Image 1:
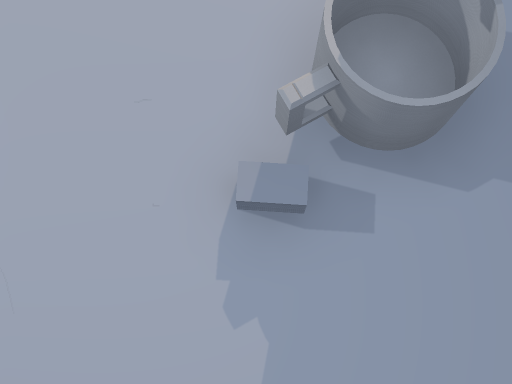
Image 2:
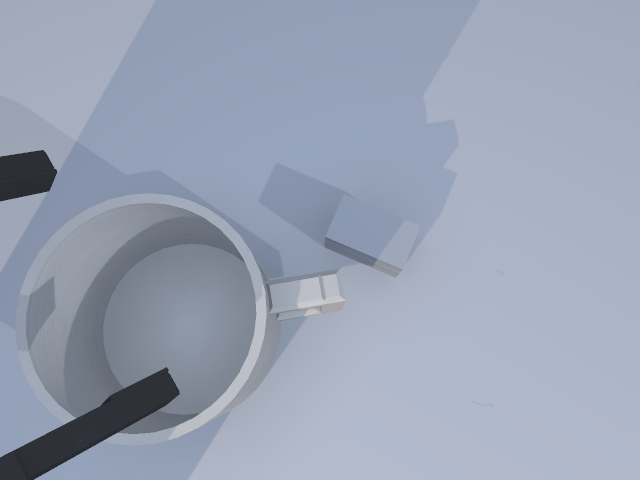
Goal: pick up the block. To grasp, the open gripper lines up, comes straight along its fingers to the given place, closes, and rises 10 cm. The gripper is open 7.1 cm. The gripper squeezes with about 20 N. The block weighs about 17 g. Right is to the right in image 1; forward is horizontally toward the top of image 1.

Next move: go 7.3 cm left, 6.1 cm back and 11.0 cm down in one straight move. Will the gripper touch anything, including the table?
Yes
